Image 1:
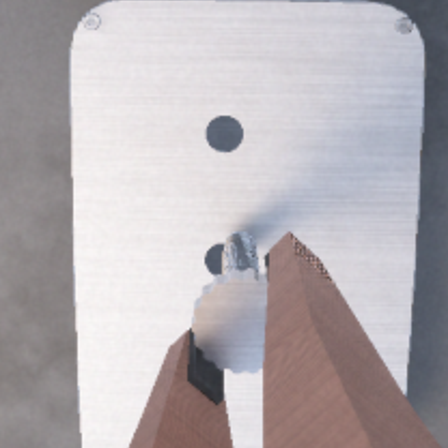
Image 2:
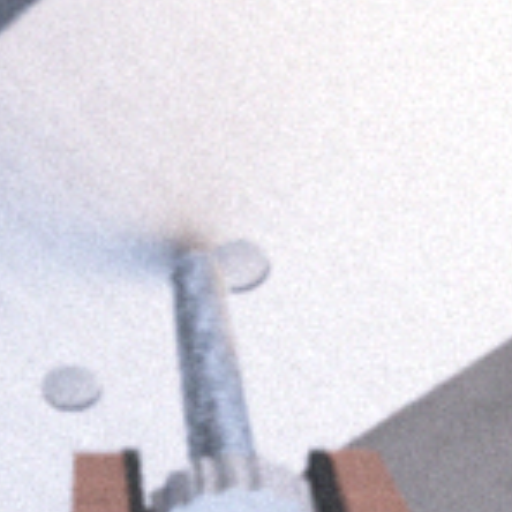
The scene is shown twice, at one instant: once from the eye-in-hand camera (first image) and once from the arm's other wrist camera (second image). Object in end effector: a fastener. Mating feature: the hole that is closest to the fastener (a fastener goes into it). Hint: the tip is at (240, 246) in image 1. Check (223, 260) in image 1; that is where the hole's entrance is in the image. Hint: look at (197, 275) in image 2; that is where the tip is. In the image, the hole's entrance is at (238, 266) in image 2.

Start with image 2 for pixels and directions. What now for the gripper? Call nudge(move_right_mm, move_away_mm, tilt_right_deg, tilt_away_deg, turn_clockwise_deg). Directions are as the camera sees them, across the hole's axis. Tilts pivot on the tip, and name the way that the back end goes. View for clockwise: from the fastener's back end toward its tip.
nudge(5.7, 1.4, 1, 1, 0)
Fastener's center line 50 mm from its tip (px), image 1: (243, 316)
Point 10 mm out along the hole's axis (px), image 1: (221, 272)
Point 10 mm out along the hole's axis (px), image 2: (247, 307)
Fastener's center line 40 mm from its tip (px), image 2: (222, 462)
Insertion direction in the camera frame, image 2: [-0.03, -0.61, 0.79]
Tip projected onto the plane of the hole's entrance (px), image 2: (195, 266)
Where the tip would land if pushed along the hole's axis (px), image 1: (240, 243)
